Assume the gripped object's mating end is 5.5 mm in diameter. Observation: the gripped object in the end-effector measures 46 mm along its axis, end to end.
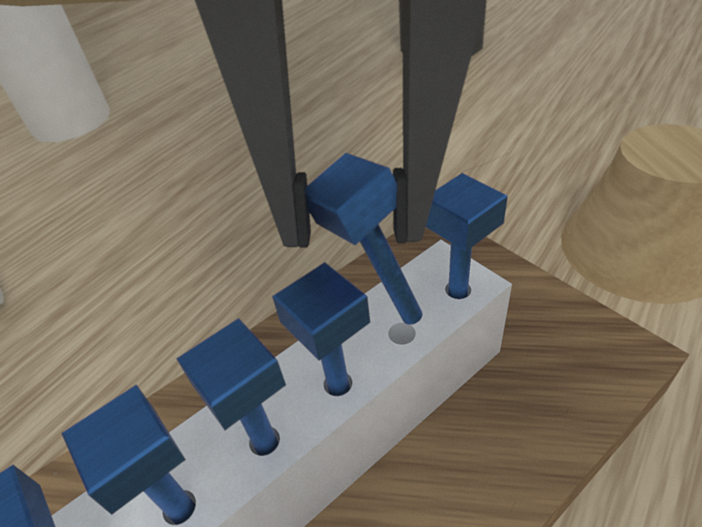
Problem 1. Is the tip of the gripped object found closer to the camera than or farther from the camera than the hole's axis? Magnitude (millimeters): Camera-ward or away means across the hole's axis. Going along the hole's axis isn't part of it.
0.2 mm farther
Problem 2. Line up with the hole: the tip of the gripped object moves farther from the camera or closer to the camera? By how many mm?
0.2 mm closer
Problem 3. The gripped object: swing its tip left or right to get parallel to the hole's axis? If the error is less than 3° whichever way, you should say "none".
left
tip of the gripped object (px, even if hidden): [412, 316]
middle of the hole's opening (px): [401, 333]
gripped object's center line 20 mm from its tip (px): [386, 266]
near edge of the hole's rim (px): [402, 344]
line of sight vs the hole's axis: 37°
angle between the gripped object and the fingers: 28°
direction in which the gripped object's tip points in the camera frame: [0.39, 0.66, 0.65]
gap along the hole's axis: 6.6 mm
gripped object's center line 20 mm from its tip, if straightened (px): [411, 261]
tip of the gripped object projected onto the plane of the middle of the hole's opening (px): [413, 332]
